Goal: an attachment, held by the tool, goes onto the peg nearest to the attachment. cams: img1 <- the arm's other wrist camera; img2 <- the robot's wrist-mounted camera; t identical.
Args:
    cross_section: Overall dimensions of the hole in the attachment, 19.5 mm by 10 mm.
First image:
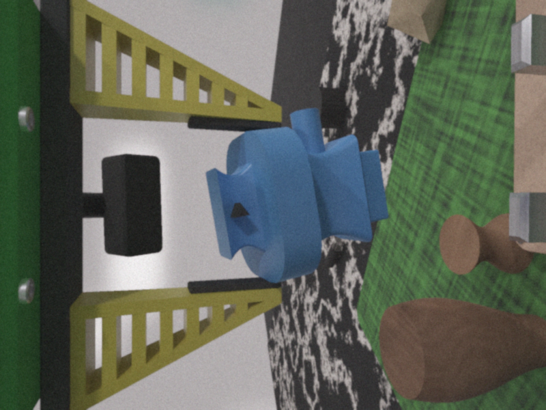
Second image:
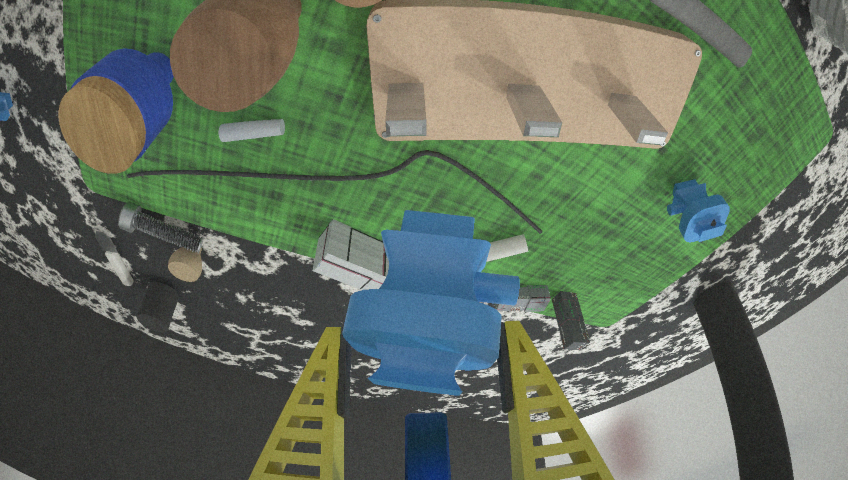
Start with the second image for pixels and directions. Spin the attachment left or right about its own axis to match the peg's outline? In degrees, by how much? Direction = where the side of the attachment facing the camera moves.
Right, 1 degree
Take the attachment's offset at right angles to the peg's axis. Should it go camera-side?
Yes.
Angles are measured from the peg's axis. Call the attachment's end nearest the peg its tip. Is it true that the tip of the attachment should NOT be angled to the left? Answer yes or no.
no
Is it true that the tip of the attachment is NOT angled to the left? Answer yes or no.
yes
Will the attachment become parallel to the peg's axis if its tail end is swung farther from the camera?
No
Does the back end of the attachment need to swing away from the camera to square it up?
No
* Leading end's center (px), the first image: (371, 185)
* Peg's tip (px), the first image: (514, 217)
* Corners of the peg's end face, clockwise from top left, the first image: (509, 197), (519, 197), (519, 236), (509, 235)
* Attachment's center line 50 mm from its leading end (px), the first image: (230, 211)
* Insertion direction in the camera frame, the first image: [0.98, 0.00, 0.19]
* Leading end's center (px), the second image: (439, 223)
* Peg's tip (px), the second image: (406, 130)
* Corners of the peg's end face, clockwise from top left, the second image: (389, 126), (421, 125), (422, 134), (390, 135)
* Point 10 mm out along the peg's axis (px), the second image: (406, 143)
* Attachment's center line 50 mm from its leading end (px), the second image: (417, 375)
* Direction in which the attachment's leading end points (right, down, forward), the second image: [0.14, -0.87, 0.48]
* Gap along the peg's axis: 56.6 mm
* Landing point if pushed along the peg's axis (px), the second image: (430, 131)
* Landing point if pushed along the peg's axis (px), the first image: (515, 187)
